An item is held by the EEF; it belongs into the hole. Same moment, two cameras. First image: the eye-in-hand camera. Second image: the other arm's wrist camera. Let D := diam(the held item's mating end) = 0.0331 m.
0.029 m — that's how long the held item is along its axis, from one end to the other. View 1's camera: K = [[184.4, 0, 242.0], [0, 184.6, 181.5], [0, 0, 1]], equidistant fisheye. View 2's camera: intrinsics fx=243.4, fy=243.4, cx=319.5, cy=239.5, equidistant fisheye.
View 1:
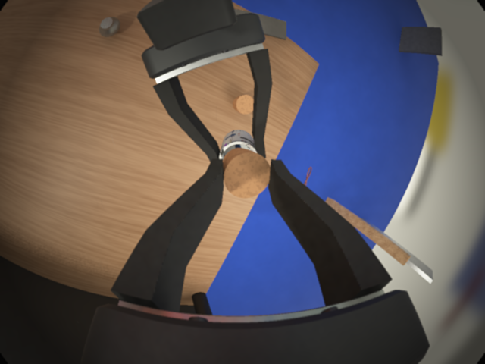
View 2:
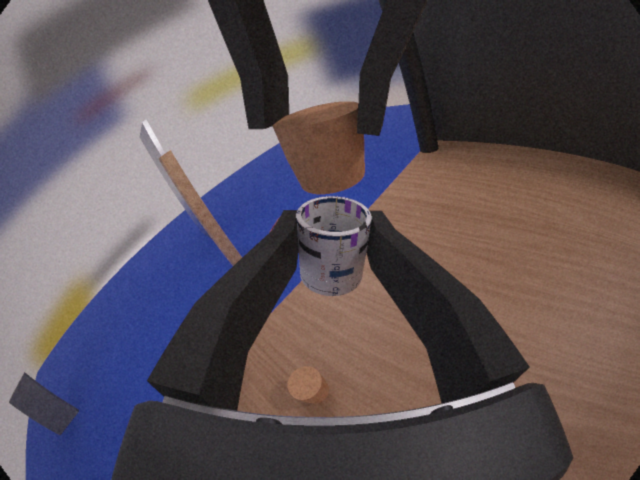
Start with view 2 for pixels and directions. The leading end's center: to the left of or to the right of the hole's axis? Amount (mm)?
left, 1.3 mm
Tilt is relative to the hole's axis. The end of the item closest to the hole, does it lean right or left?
It leans right.
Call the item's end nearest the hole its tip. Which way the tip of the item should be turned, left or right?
It should be turned to the left.
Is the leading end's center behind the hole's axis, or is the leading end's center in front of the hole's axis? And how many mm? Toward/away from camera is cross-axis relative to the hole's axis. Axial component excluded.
in front, 6.6 mm
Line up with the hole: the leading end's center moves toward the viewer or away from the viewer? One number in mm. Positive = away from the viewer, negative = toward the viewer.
6.6
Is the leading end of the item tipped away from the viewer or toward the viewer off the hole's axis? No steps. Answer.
away
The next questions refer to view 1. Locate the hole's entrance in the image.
(238, 160)
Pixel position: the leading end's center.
(238, 164)
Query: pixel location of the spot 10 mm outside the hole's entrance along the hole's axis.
(238, 164)
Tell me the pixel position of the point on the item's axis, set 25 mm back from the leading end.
(246, 174)
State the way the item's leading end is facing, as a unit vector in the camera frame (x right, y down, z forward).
[-0.24, -0.39, 0.89]
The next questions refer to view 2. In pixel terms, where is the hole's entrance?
(334, 213)
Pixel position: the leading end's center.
(332, 176)
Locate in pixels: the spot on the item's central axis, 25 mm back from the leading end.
(318, 123)
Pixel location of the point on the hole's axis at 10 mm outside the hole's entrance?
(334, 195)
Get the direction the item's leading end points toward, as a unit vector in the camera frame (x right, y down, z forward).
[0.25, 0.72, 0.64]
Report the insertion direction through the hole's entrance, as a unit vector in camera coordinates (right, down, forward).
[0.00, 0.80, 0.60]
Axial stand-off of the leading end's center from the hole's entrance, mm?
22.7 mm
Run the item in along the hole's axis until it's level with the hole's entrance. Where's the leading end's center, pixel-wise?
(331, 219)
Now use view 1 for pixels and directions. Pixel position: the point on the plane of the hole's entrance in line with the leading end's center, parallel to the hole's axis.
(238, 153)
